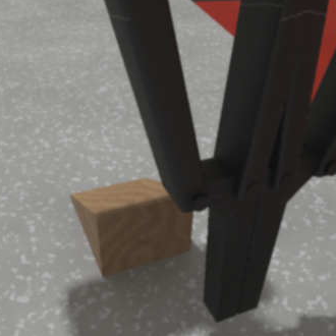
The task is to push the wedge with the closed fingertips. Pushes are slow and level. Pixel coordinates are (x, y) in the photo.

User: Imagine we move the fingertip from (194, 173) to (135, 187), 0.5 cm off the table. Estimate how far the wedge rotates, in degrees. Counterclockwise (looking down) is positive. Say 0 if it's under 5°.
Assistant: 23

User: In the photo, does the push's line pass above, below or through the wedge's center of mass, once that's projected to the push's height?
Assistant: Above it

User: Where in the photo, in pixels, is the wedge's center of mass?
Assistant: (131, 215)
